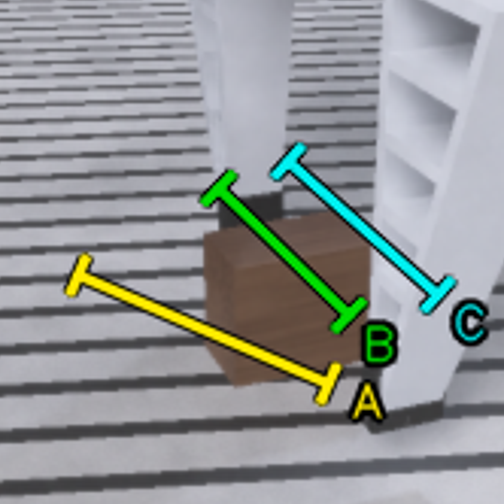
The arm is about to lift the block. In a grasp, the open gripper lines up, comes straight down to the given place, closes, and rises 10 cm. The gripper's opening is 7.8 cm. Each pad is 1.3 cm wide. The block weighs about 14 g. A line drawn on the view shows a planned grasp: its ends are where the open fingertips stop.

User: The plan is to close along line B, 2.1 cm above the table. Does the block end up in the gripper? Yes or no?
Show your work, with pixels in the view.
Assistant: Open fingertips: (218, 188) and (348, 315)
Way in: clear.
The fingers overlap it by 1.0 cm from their tips.
Width at the pads: 1.9 cm
Once gripped, the pads press on it head-on.
Weight: about 14 g
Center of mass: (291, 296), 0.4 cm horizontally from the middle of where it's gripped
The pads can hold that.
Answer: Yes
